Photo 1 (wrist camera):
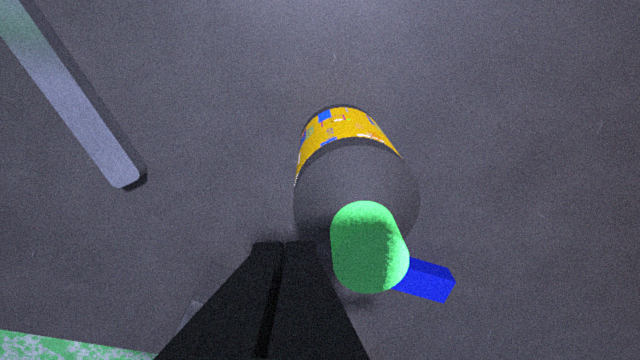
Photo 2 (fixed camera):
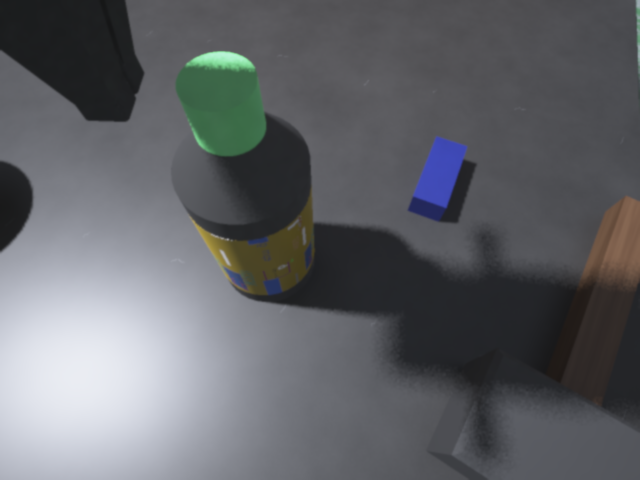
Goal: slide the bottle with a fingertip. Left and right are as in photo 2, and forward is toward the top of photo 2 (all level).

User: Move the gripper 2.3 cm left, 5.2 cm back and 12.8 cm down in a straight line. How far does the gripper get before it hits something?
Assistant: All the way
